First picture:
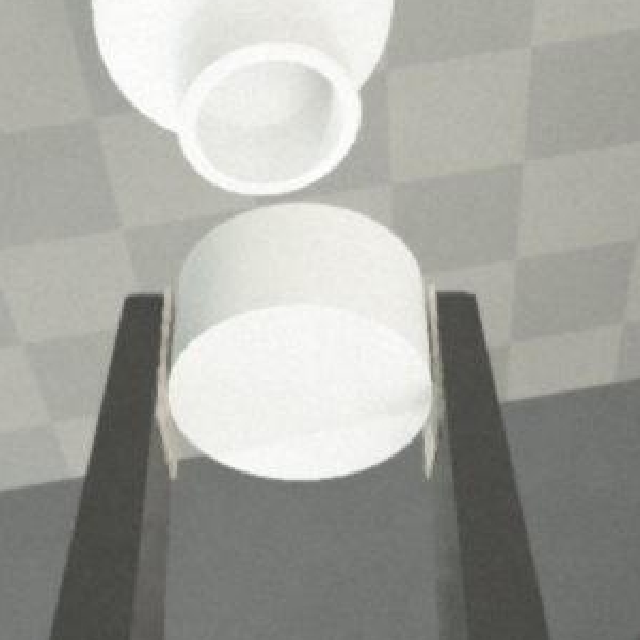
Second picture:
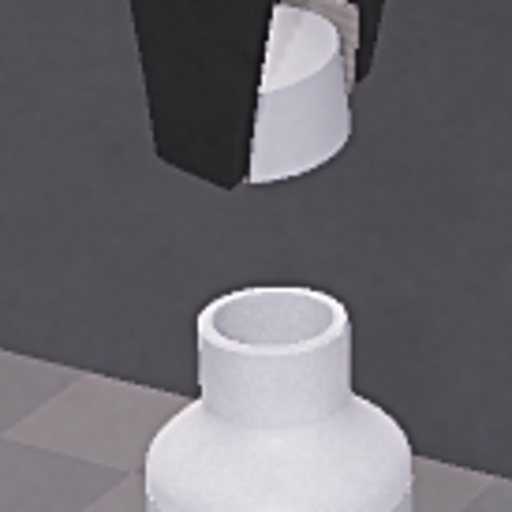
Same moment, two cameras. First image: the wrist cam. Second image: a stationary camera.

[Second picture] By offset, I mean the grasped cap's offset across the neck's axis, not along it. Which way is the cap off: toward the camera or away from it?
Toward the camera, 1.0 mm.

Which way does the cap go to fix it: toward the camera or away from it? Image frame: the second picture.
Away from the camera, 1.0 mm.

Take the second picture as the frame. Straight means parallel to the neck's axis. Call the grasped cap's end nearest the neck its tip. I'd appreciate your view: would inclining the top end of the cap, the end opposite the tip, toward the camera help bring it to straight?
No

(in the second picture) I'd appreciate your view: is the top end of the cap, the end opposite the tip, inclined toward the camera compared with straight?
Yes

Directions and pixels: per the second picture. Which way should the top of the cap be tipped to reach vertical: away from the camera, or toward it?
away

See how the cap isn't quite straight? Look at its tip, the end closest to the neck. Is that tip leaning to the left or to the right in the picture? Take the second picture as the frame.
Right

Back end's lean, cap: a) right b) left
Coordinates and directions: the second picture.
b
